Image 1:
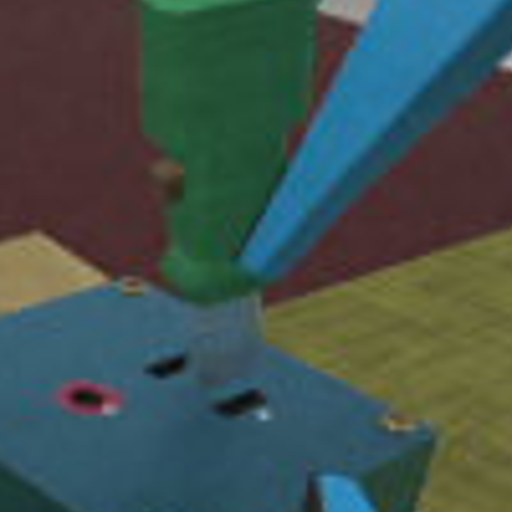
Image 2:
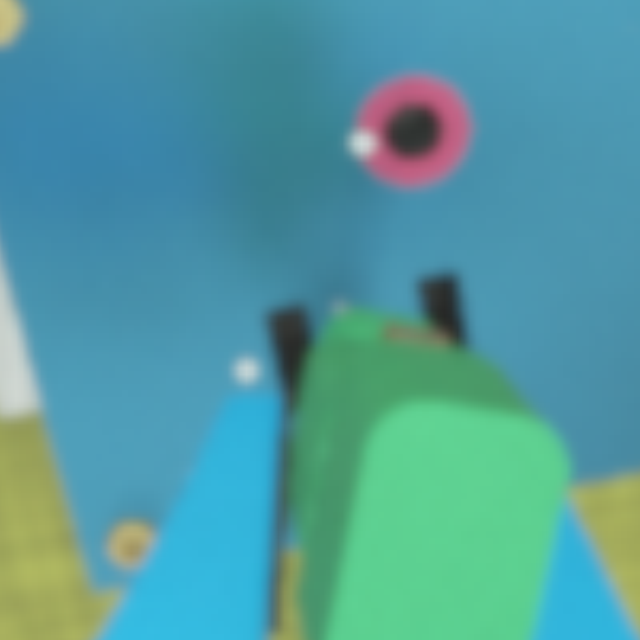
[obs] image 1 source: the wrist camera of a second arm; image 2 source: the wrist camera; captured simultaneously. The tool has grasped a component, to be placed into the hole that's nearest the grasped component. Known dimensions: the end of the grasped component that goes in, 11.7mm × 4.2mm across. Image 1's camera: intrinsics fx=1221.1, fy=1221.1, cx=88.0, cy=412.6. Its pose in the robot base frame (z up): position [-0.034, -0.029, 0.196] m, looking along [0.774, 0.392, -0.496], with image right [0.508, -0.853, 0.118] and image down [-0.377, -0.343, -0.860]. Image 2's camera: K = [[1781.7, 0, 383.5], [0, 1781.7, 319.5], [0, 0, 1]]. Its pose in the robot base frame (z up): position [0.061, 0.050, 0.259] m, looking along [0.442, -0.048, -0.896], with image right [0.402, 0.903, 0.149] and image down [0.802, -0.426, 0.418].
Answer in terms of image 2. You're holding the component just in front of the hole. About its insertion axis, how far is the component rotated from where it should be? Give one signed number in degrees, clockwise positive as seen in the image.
+22°
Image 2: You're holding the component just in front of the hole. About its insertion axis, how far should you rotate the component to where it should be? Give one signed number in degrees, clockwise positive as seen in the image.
-22°
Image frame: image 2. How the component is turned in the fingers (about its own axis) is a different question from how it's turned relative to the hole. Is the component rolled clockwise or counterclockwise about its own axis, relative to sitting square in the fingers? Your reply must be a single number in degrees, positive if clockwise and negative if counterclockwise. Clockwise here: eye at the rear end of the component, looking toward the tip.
9
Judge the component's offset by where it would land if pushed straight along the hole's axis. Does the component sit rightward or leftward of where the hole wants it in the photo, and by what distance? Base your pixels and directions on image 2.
Rightward, 4.6 mm
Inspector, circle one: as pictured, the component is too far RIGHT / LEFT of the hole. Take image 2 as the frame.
Right
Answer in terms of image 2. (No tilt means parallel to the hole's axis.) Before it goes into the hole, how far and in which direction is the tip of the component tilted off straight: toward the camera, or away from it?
14° away from the camera
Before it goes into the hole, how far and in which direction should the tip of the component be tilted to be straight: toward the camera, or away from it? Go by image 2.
14° toward the camera
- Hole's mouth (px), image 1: (240, 403)
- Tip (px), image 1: (222, 375)
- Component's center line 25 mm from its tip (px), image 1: (223, 250)
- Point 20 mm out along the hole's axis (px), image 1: (262, 296)
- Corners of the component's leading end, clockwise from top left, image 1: (188, 377), (246, 359), (257, 372), (198, 390)
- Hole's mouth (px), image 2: (295, 358)
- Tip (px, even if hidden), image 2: (344, 362)
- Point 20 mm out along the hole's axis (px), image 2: (318, 454)
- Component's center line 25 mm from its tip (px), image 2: (370, 423)
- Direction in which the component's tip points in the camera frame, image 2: [-0.11, -0.19, 0.98]
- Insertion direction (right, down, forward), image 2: [-0.15, -0.42, 0.90]
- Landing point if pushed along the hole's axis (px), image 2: (339, 348)
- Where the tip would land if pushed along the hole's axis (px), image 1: (219, 392)
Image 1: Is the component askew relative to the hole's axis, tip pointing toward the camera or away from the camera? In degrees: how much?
12° away
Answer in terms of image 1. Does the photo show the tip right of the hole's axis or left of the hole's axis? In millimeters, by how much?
3.9 mm left
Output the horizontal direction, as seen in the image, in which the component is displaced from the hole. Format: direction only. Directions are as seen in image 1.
left
